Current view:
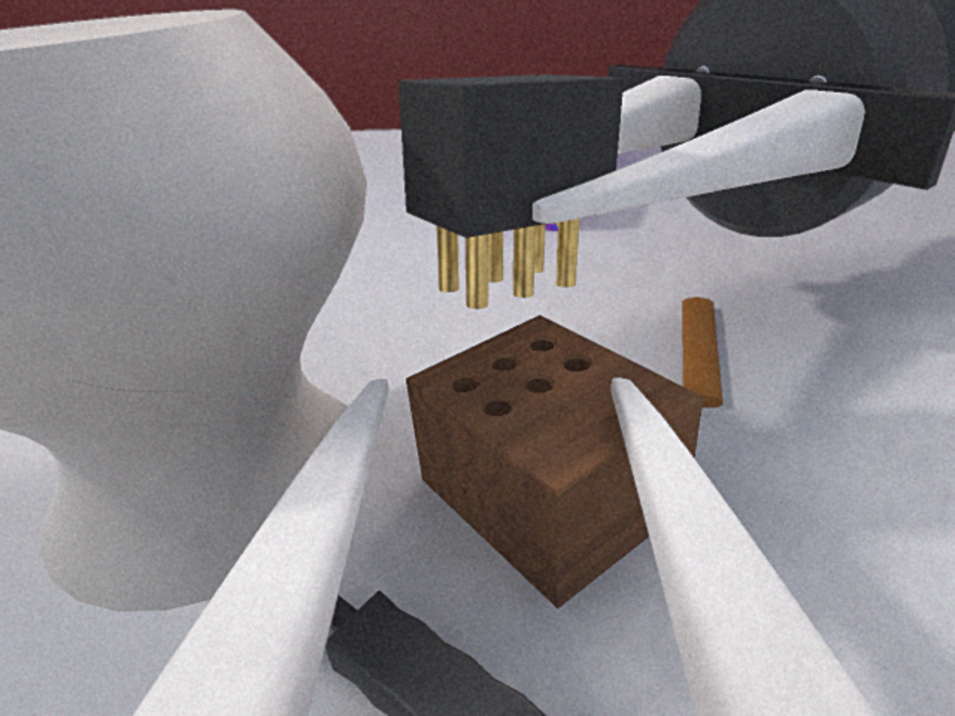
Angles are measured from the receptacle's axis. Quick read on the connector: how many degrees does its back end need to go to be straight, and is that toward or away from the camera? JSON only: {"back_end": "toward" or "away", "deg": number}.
{"back_end": "toward", "deg": 7}
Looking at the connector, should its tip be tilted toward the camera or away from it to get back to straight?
away
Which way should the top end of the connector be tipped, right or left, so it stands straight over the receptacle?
It should be tipped left.
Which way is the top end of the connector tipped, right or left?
It's tipped right.
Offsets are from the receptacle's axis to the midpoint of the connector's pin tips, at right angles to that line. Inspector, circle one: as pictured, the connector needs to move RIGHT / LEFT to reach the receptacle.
Right
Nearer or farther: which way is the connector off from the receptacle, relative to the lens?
Farther
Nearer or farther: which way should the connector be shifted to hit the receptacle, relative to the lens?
Nearer
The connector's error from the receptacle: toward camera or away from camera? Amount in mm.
Away from camera, 9 mm.
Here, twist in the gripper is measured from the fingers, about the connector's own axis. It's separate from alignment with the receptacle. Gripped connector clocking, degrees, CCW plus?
-6°
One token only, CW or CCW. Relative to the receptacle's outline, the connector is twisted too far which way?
CW
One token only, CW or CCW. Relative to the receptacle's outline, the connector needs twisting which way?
CCW
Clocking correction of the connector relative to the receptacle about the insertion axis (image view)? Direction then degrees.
CCW 5 deg
